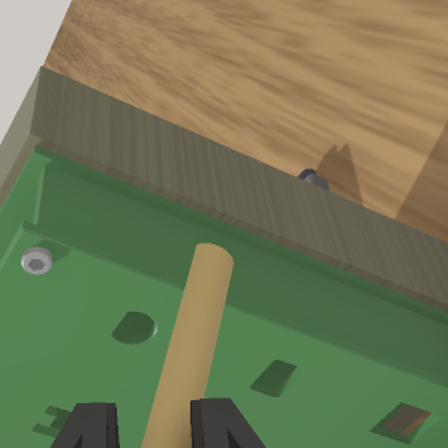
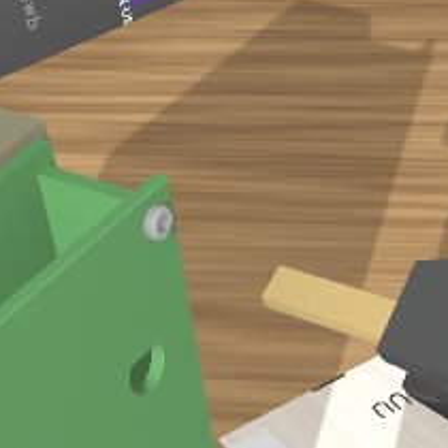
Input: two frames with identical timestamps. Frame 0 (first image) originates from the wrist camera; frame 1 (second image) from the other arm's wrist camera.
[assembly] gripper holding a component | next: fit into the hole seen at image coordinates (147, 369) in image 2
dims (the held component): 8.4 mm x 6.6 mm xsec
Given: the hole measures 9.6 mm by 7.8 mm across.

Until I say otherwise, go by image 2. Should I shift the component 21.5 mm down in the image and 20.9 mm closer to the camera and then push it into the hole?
Not yet. Tilt the component's rear end 16.6 deg farther from the camera, pivoting on its leading end. Roll it 29.8 deg clockwise, as seen from its rear end. Then make that move, and guide it straight in.
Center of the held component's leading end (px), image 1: (210, 259)
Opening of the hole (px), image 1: (132, 328)
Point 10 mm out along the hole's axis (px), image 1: (133, 367)
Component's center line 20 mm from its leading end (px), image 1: (186, 351)
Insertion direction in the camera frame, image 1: [-0.01, -0.57, 0.82]
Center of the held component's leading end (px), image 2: (277, 287)
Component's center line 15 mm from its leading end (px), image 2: (334, 305)
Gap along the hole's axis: 8.4 mm
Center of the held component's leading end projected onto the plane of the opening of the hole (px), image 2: (239, 275)
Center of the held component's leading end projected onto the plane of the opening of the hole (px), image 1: (205, 229)

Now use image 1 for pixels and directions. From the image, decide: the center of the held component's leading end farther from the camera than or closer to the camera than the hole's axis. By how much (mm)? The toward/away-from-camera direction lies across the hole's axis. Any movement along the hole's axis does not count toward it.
25.6 mm closer

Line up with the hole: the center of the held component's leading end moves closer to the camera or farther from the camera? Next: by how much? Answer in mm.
25.6 mm farther

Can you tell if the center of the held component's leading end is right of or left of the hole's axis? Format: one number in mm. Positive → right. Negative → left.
15.6

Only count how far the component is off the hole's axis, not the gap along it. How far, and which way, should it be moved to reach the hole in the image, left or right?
15.6 mm left

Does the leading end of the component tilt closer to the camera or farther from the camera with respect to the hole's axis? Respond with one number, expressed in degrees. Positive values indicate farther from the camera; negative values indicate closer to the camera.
-4.5

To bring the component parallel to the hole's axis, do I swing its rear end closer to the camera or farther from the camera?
Closer

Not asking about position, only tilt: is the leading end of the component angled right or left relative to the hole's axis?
Right

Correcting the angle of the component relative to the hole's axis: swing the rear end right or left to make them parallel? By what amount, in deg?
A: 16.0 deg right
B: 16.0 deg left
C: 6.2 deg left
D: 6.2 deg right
A
